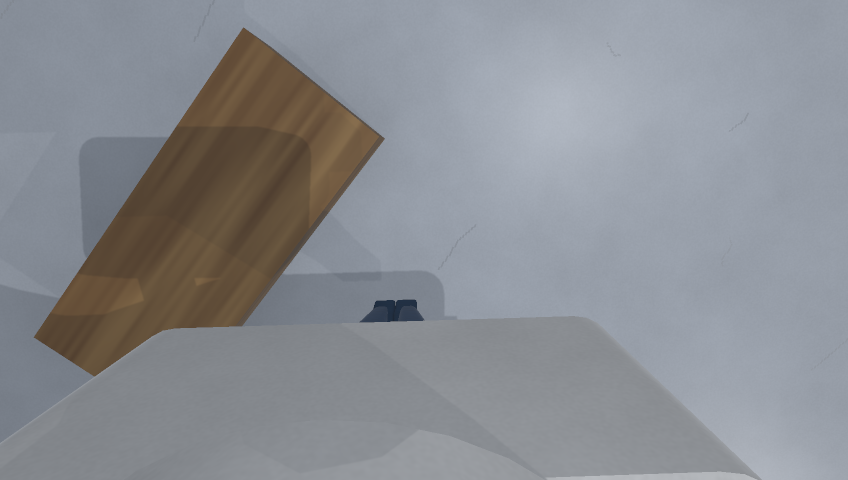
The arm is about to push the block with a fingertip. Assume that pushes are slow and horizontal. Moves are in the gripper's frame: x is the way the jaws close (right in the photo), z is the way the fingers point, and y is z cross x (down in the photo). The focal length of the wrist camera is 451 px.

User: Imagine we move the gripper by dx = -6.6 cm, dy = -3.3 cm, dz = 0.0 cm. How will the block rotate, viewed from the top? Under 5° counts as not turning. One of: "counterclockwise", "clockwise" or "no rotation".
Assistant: no rotation
